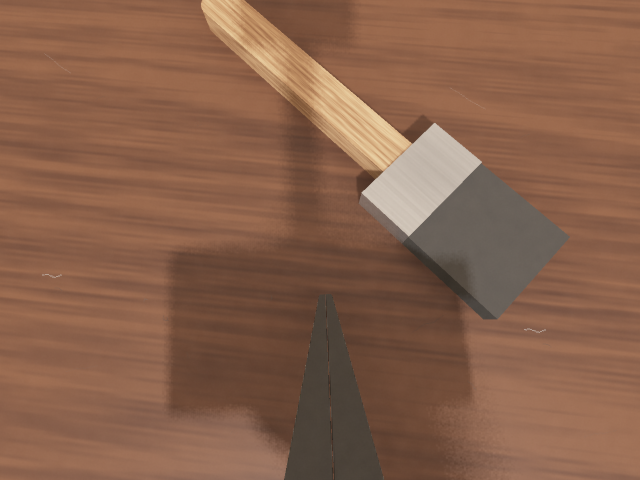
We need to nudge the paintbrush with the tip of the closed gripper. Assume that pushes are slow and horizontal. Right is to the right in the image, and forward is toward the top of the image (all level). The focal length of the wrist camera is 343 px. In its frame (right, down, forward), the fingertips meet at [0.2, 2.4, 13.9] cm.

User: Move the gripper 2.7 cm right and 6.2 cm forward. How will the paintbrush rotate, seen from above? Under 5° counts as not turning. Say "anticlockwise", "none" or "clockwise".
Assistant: none
